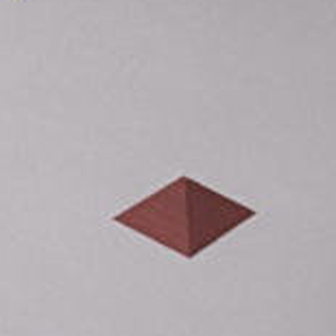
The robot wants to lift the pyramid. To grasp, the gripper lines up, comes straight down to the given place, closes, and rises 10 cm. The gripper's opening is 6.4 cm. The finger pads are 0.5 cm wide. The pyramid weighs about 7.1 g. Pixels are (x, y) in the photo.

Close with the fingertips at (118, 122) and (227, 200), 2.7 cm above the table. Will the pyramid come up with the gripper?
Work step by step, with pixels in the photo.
Way in: clear.
Between the pads: nothing. They close 1.3 cm short of it.
Answer: No
